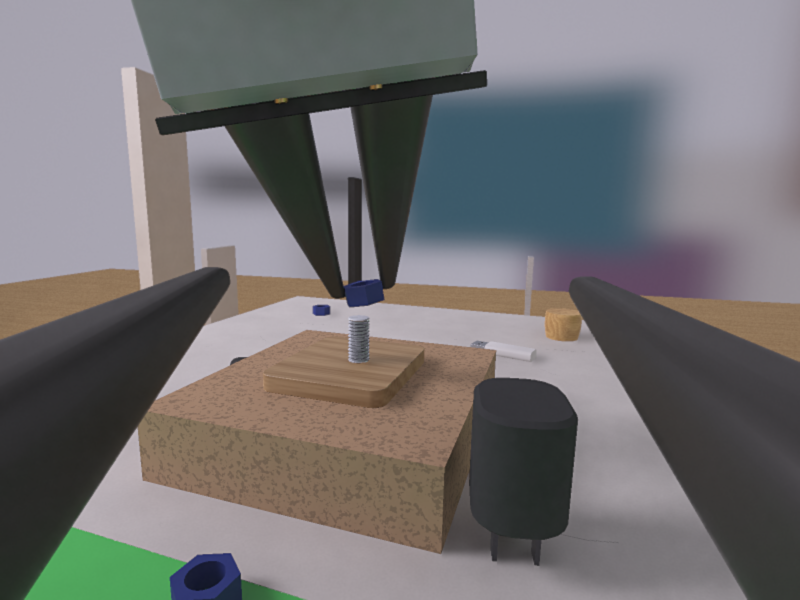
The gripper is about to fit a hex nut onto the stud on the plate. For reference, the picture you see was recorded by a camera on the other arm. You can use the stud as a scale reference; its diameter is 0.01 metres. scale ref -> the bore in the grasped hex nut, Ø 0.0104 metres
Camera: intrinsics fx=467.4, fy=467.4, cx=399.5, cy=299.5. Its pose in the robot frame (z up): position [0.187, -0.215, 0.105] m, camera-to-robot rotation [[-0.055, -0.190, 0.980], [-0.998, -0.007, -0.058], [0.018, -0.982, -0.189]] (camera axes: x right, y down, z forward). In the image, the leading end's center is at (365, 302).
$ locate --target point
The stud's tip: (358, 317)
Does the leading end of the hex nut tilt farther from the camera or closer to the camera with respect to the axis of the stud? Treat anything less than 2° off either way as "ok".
ok

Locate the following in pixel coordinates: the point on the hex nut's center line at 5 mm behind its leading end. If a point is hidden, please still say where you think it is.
(363, 291)

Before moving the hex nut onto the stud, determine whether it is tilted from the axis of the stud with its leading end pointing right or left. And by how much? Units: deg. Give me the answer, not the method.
right, 10.9°

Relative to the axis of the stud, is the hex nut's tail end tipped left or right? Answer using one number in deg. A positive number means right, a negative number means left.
-10.9

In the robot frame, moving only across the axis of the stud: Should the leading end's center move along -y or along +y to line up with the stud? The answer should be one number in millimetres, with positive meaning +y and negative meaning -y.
3.1

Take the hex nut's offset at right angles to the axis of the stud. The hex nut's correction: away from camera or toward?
Away from the camera.

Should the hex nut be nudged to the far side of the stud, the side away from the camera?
Yes

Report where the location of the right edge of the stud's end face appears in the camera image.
(369, 317)

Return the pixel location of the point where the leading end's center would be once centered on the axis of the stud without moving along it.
(358, 300)

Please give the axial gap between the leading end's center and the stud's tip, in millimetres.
7.7 mm

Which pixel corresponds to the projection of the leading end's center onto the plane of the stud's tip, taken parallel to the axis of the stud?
(365, 319)

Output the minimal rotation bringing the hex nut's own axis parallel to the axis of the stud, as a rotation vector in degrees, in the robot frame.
[11, 0, 0]

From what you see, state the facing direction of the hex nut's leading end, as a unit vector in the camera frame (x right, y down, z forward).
[0.17, 0.96, 0.20]

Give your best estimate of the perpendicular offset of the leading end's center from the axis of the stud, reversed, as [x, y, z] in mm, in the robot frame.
[3.3, 3.1, 0.0]
